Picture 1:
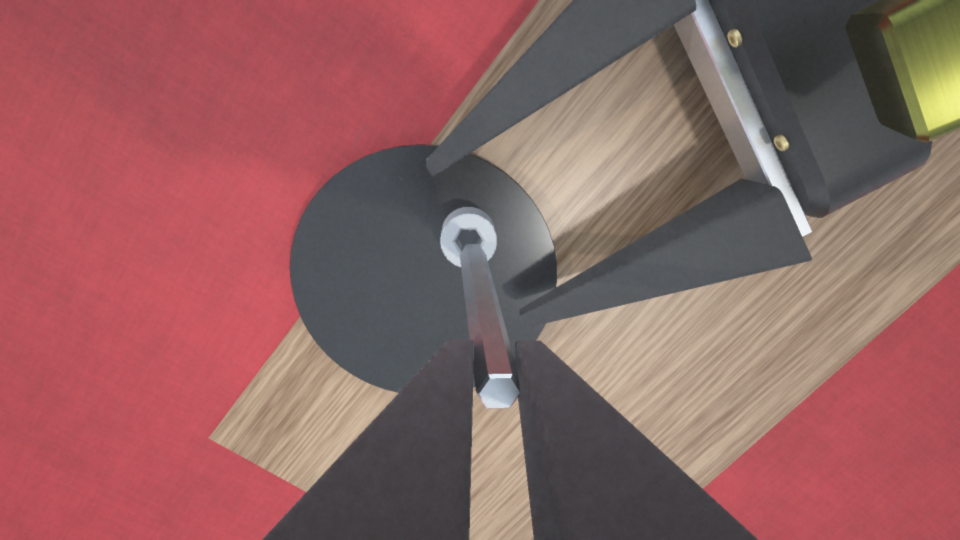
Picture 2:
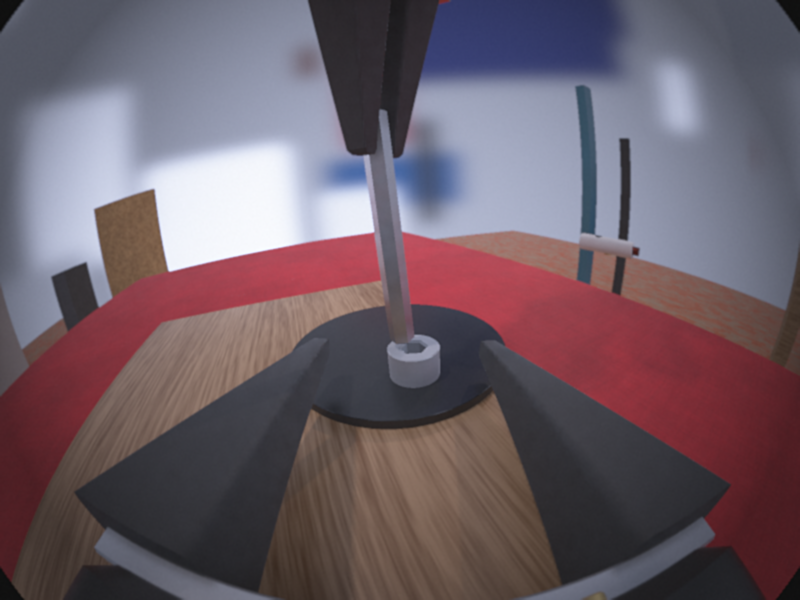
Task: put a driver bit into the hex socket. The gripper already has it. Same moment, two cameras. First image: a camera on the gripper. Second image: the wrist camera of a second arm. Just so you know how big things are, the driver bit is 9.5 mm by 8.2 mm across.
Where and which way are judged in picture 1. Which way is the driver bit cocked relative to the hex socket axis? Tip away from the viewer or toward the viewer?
toward
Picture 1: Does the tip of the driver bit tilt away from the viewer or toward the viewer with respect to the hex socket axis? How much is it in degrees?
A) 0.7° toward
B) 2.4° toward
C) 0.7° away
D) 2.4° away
B
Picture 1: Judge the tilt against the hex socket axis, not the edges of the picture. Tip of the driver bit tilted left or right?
Left
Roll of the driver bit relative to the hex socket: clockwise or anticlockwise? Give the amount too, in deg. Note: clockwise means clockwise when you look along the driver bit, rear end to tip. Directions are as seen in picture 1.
1.9° clockwise
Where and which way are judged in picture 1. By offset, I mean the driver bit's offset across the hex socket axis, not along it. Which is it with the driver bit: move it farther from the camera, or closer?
Move it closer to the camera, 4.0 mm.
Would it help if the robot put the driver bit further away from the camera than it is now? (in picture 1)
No
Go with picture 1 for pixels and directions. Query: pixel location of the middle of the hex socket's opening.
[468, 241]
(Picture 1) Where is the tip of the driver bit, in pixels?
[472, 254]
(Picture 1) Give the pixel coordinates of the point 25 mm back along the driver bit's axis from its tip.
[478, 281]
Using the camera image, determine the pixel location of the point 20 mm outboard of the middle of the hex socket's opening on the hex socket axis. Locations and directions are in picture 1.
[469, 258]
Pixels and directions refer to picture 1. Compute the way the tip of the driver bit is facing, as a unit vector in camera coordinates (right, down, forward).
[-0.09, -0.37, 0.93]
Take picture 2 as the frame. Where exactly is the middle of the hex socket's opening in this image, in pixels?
[413, 346]
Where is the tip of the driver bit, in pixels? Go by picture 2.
[402, 339]
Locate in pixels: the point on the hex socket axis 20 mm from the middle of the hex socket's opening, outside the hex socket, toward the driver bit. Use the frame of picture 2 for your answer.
[410, 298]
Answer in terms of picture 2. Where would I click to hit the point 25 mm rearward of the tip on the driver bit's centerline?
[394, 277]
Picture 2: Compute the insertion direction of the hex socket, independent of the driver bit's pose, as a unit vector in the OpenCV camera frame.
[0.07, 0.93, 0.35]
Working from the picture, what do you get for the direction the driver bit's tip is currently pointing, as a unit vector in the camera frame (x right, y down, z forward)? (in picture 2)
[0.12, 0.92, 0.36]
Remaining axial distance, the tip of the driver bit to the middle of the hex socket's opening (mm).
3.0 mm
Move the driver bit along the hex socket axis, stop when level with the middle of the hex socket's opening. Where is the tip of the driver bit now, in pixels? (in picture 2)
[402, 346]
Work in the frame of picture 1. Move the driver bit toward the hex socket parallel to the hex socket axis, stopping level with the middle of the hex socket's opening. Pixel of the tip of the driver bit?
[472, 252]
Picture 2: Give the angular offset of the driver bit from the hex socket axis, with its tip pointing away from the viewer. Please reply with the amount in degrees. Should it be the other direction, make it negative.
0.8
